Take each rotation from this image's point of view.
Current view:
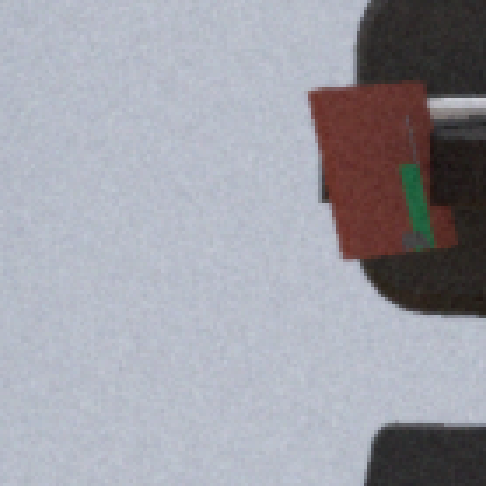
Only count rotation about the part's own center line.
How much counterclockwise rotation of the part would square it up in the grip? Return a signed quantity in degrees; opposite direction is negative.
-14
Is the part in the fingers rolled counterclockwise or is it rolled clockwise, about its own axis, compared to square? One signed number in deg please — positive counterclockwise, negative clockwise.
14
